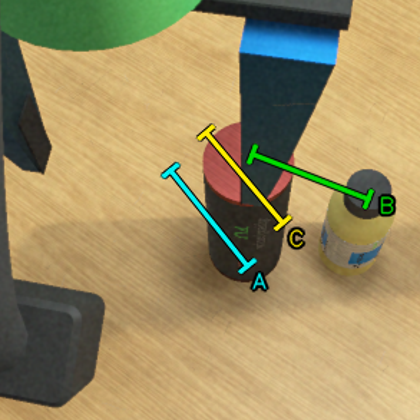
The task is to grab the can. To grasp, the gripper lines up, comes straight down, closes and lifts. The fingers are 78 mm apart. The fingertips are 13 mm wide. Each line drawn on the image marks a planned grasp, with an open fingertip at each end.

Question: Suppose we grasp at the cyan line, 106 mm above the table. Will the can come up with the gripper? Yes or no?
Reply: No
